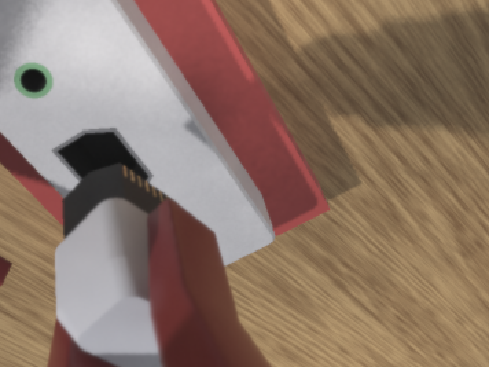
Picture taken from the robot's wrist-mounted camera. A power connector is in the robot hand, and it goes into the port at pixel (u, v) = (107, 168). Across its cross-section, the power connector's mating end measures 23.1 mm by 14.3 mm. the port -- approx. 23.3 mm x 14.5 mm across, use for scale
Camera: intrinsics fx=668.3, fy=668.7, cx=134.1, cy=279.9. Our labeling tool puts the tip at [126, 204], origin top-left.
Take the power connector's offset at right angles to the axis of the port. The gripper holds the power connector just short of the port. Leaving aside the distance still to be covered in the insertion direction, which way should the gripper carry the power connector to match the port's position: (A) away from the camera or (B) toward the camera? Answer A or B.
A
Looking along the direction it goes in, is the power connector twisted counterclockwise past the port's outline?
Yes.
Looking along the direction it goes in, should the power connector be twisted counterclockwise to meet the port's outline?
No.
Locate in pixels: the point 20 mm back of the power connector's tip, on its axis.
[136, 268]
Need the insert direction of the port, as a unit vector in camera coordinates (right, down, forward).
[-0.07, -0.70, 0.71]
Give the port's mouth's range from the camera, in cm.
17.3 cm
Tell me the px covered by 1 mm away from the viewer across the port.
3.2
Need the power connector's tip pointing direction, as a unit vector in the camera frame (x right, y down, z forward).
[-0.10, -0.69, 0.72]
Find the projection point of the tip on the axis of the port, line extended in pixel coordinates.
[113, 246]
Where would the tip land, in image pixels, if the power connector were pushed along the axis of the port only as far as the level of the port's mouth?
[119, 127]
